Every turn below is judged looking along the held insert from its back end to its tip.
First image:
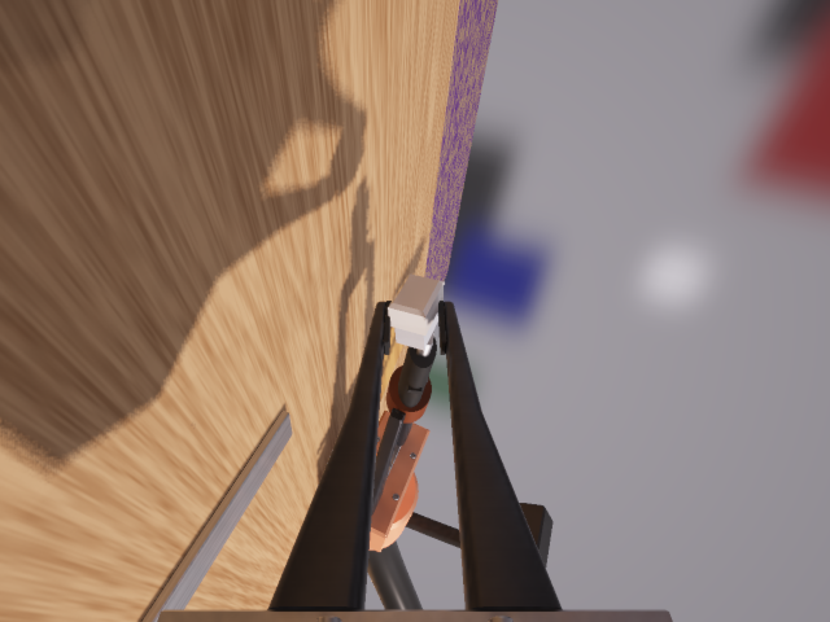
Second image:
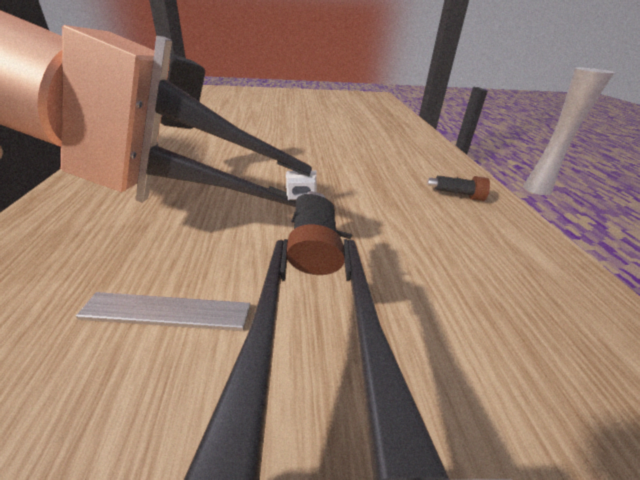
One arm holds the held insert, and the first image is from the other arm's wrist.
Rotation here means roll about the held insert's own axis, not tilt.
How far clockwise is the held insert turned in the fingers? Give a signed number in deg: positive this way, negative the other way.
+19
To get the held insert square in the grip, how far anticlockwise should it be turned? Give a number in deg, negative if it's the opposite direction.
+19
